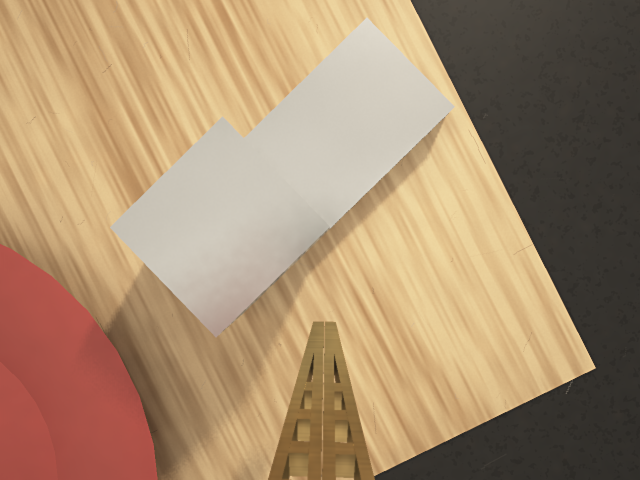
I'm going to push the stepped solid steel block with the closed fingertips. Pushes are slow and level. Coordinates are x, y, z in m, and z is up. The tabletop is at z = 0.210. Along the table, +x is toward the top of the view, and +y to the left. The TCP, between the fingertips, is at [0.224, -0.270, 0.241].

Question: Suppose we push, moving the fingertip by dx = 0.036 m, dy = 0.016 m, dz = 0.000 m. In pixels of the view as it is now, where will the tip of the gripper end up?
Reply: [276, 225]

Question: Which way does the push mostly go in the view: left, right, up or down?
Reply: up

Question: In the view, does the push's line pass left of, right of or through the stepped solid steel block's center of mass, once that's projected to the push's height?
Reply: Through it

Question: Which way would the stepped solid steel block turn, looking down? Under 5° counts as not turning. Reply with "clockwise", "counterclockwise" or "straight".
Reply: straight

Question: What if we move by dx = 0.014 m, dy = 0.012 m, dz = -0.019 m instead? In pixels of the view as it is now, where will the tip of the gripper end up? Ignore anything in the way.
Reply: [293, 281]

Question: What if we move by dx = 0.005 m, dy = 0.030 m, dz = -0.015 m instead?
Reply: [247, 307]

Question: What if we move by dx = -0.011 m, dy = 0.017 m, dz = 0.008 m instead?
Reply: [272, 370]
